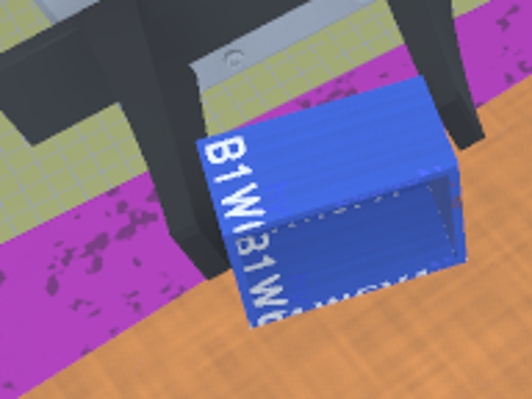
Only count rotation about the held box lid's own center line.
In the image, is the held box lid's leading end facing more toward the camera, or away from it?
toward

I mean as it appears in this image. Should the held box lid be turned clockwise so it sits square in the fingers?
no
